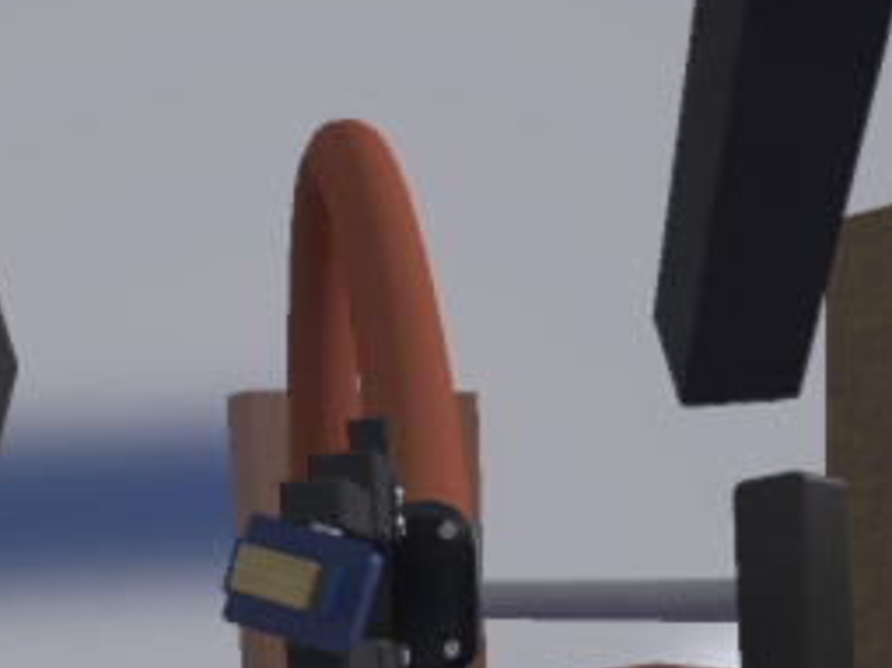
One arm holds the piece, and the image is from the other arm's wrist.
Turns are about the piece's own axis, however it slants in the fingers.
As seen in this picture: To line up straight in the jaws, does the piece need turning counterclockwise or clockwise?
counterclockwise
